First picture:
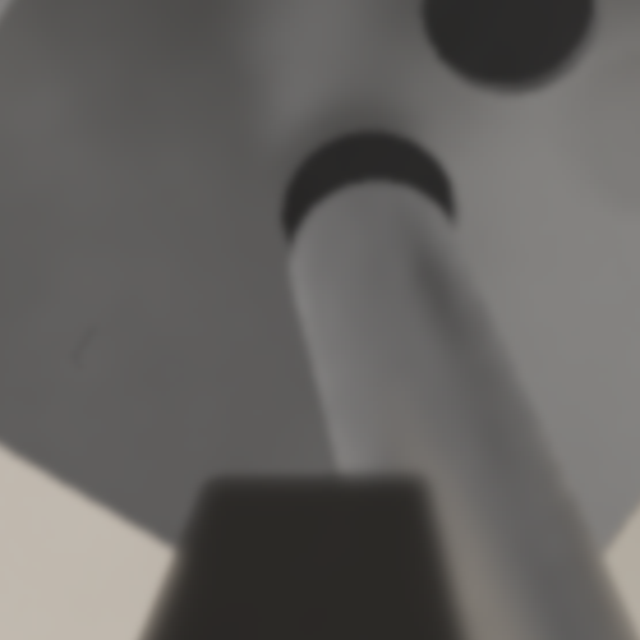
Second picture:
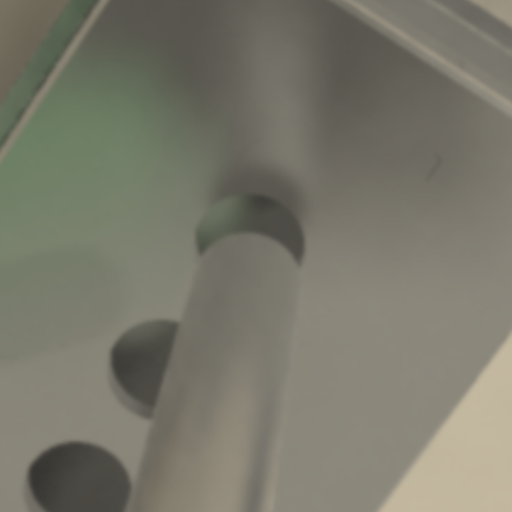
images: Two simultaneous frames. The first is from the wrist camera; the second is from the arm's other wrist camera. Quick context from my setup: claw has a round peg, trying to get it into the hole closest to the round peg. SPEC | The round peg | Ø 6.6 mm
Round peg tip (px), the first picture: [375, 263]
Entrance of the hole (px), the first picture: [369, 216]
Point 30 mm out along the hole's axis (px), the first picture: [460, 575]
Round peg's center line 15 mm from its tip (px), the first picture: [433, 429]
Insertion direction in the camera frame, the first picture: [0.00, -0.17, 0.99]
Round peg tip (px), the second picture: [247, 283]
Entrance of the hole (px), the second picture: [249, 246]
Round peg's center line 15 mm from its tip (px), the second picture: [216, 430]
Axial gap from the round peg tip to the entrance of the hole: 5.0 mm
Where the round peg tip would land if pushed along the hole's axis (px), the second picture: [252, 245]
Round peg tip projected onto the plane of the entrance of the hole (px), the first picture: [364, 218]

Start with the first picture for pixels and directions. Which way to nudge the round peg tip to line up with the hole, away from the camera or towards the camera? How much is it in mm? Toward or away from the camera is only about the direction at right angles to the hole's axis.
Towards, 0.1 mm

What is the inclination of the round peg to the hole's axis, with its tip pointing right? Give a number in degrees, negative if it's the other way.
-2.2

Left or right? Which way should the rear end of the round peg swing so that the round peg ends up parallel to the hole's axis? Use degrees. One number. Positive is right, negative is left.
-2.2
